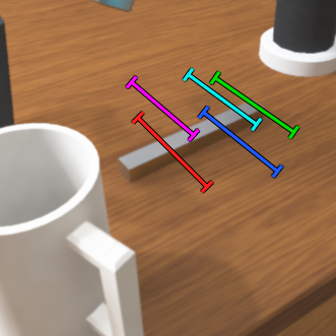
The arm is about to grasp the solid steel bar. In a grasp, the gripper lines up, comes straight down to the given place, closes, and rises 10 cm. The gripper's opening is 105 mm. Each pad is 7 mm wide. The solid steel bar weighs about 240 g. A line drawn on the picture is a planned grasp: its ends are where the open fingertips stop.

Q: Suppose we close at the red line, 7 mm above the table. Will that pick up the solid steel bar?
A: Yes.
